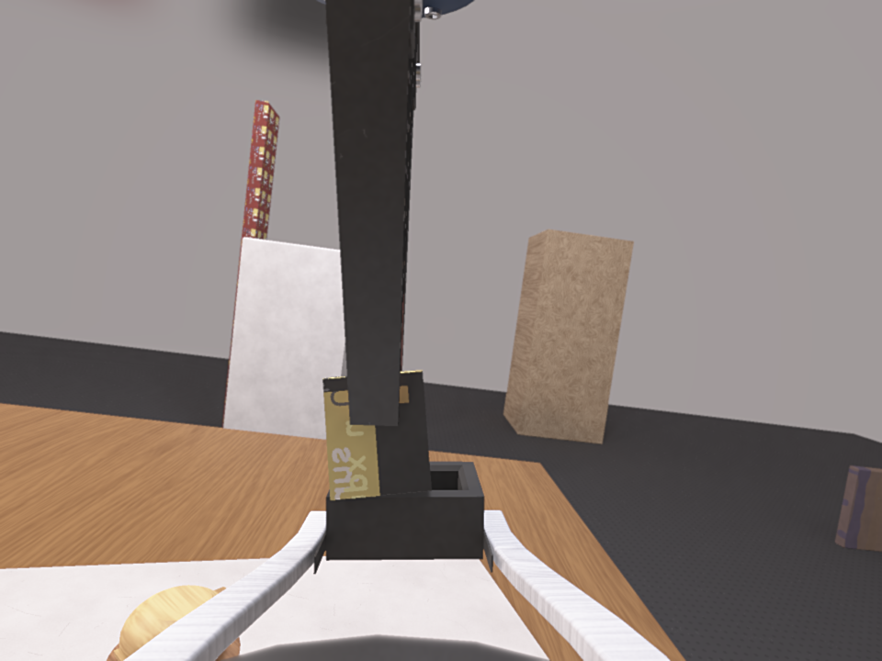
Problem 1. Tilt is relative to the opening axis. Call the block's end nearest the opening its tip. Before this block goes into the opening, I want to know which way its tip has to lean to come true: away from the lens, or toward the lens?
Away from the lens

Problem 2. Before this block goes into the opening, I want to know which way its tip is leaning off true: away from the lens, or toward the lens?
Toward the lens

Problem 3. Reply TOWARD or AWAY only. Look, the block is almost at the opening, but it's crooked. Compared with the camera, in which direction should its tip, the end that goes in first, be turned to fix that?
AWAY

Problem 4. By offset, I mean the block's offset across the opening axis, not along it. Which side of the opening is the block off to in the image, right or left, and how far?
Left, 9 mm

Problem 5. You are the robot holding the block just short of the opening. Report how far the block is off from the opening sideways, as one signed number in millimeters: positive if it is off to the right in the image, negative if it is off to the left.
-9 mm

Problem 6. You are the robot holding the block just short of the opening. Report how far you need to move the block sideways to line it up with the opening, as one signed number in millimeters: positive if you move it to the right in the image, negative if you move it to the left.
+9 mm

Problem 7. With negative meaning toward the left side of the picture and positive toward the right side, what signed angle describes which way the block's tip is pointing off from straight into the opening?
+5°

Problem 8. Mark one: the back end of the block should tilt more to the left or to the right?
right

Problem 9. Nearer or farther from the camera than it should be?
nearer

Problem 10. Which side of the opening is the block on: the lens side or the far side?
the lens side
